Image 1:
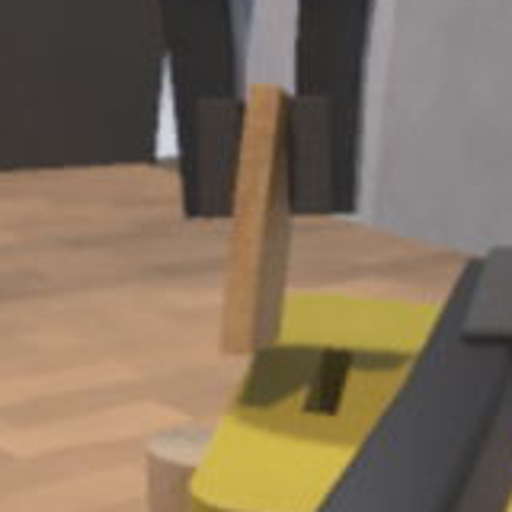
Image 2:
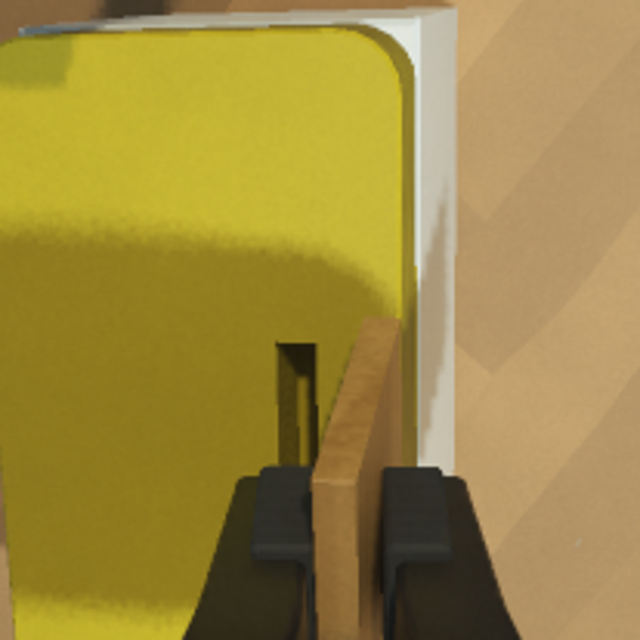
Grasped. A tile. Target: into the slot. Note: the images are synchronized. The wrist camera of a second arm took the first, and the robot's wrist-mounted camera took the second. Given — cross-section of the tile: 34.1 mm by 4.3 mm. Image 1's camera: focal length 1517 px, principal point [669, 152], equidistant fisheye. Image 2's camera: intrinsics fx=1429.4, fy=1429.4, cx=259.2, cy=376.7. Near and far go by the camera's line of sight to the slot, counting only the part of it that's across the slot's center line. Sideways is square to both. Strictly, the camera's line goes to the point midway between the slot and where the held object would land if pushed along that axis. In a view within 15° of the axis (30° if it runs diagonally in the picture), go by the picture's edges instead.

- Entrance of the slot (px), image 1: [329, 379]
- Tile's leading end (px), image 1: [251, 346]
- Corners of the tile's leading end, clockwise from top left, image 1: [218, 352], [253, 337], [279, 341], [248, 356]
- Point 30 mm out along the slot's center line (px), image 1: [346, 186]
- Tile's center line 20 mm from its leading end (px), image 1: [266, 211]
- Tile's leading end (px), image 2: [384, 444]
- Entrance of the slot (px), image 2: [299, 475]
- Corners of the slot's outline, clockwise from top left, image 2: [275, 342], [316, 343], [321, 602], [282, 599]
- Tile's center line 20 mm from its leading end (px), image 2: [361, 533]
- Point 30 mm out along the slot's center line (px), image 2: [251, 566]
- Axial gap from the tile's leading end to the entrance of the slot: 0.57 cm
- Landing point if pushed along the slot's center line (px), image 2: [389, 430]
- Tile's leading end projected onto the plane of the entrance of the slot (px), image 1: [249, 382]
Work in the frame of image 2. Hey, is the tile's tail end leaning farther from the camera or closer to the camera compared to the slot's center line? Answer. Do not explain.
Farther
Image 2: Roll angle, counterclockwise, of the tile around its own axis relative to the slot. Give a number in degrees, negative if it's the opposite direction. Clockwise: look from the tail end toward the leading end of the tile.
-1
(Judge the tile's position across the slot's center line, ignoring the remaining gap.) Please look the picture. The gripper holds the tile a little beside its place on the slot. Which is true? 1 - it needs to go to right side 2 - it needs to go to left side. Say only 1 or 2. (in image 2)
2
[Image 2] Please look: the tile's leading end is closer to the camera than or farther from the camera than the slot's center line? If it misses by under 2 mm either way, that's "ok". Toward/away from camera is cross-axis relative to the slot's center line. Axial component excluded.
Closer
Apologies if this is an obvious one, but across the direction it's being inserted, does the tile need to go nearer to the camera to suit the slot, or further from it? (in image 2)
further
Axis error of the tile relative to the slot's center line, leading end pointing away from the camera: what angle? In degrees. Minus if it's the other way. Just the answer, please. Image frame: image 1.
-11
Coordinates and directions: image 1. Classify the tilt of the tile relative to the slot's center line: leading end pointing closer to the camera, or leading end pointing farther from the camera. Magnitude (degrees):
11° closer
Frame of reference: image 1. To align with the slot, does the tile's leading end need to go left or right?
Right
